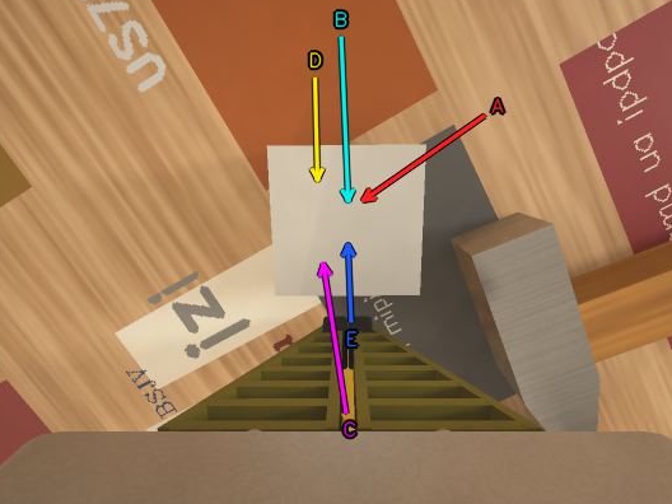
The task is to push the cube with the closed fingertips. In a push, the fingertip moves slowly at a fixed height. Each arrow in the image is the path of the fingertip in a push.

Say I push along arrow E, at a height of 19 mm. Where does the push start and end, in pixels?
From [351, 321] to [348, 245]

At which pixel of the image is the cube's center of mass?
[346, 213]

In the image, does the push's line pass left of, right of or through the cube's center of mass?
Through it

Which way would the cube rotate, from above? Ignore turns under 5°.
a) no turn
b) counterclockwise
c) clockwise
a
